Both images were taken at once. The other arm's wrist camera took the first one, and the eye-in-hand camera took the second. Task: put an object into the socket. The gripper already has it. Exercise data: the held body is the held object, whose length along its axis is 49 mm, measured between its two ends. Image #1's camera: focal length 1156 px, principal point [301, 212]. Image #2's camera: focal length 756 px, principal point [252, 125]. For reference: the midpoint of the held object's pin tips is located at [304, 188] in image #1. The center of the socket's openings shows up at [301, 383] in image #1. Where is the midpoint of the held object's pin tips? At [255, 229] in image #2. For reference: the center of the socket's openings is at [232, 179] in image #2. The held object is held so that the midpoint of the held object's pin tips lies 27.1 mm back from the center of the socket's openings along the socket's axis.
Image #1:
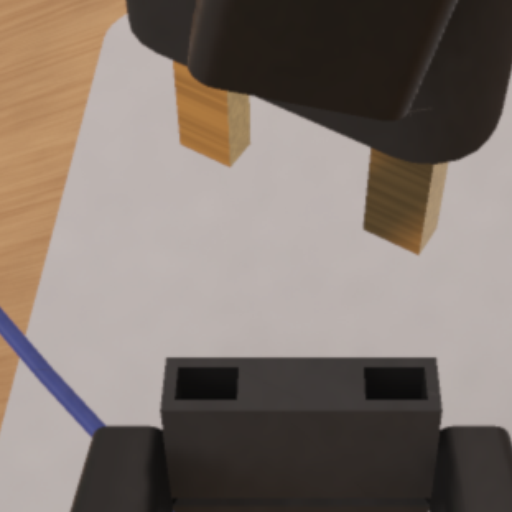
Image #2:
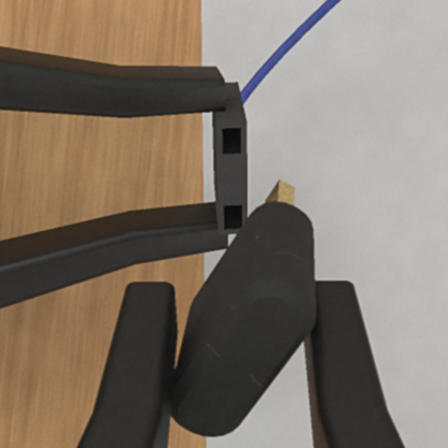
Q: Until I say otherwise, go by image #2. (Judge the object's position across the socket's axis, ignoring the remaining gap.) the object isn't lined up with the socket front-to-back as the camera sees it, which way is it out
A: back, away from the camera

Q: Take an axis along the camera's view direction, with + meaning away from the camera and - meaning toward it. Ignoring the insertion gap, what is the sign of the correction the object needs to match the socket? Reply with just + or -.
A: -

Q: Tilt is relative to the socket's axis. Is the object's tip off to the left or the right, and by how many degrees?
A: The right, 8°

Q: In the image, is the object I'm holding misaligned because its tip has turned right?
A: Yes
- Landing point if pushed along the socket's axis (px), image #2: [246, 180]
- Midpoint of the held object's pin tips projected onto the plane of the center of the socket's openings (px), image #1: [304, 359]
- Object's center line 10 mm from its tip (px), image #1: [307, 121]

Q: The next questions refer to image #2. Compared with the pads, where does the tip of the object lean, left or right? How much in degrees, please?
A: 5° right
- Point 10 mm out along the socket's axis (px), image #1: [301, 325]

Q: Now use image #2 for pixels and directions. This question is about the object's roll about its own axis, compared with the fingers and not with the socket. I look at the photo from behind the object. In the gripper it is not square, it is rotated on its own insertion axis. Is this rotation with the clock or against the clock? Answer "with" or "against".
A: with

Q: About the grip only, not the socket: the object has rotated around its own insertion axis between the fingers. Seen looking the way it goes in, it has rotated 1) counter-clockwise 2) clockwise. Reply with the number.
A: 2

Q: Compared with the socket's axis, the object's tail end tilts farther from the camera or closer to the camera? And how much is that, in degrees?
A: 0°
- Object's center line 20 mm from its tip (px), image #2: [249, 277]
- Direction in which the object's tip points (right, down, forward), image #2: [0.06, -0.37, 0.93]

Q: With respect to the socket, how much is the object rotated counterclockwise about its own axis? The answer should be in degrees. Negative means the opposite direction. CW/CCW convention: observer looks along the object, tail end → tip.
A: -30
